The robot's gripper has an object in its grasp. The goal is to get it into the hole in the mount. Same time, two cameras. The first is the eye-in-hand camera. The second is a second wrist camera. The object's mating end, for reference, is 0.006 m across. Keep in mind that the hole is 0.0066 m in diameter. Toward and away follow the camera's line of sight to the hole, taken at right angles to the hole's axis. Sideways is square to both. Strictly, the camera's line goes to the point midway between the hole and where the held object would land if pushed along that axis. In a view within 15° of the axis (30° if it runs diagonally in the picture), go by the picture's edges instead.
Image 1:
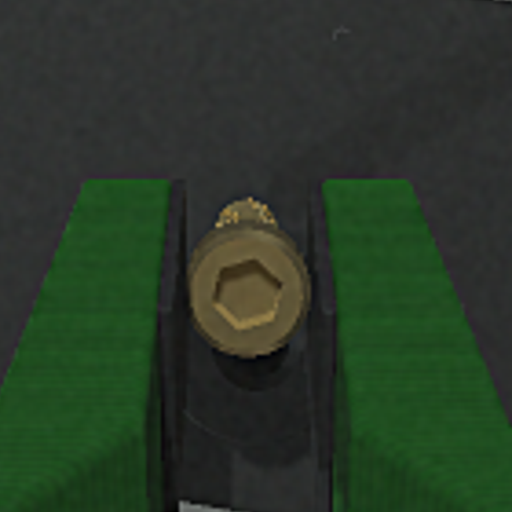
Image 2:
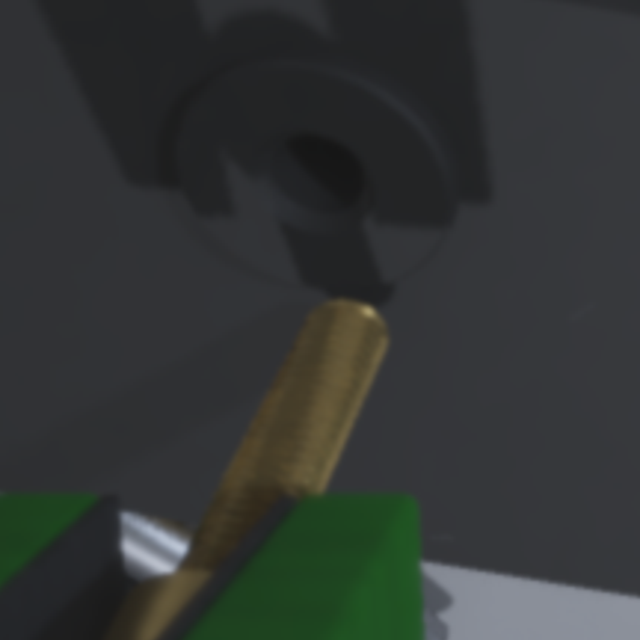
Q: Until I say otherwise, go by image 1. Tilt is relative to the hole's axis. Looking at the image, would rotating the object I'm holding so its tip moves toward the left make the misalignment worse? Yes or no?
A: No
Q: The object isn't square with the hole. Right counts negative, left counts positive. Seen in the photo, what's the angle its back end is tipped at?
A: 3°
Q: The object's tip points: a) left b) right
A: b
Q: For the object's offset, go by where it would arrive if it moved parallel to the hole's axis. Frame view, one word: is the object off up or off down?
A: up
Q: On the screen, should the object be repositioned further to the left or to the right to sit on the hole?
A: It should be repositioned further to the right.
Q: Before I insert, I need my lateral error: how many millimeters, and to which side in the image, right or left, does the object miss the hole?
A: 1.0 mm, left
